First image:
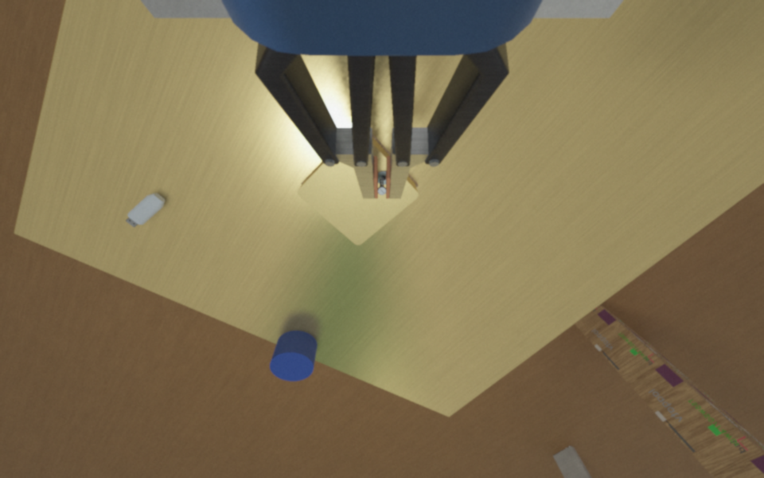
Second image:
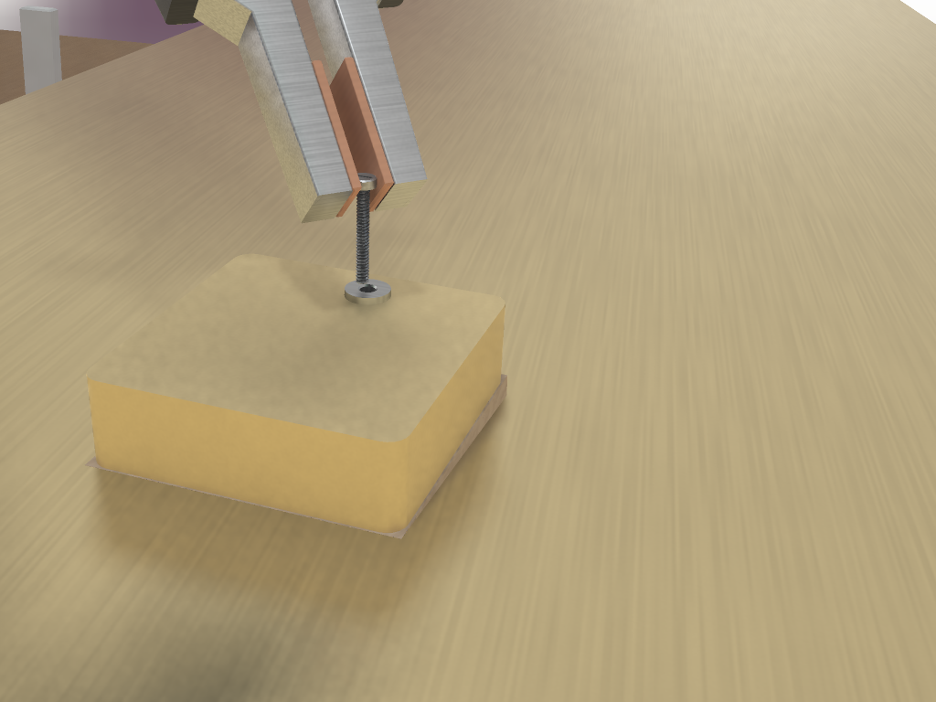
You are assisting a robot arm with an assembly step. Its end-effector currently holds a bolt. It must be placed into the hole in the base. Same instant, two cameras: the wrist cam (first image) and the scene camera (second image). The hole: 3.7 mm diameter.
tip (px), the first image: (381, 179)
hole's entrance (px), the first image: (383, 178)
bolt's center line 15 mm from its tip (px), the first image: (381, 186)
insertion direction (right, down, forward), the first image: [-0.01, -0.52, 0.86]
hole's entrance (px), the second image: (367, 288)
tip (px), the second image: (362, 281)
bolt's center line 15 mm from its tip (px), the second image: (363, 218)
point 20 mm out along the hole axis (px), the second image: (368, 203)
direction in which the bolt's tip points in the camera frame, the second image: [-0.05, 0.90, 0.44]
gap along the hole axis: 2 mm
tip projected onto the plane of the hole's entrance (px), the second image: (362, 289)
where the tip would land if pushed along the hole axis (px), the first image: (381, 178)

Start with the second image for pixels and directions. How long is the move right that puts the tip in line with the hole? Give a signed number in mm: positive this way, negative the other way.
1

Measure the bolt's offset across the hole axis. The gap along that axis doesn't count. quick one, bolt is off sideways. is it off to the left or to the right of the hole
to the left
